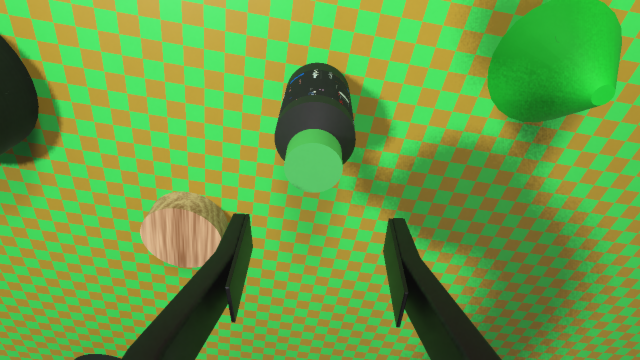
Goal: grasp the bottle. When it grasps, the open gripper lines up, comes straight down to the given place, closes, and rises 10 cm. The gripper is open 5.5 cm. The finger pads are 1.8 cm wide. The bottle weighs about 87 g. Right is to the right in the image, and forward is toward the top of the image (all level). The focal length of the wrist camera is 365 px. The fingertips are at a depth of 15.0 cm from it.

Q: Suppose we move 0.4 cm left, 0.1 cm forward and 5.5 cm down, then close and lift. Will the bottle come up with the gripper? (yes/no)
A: yes
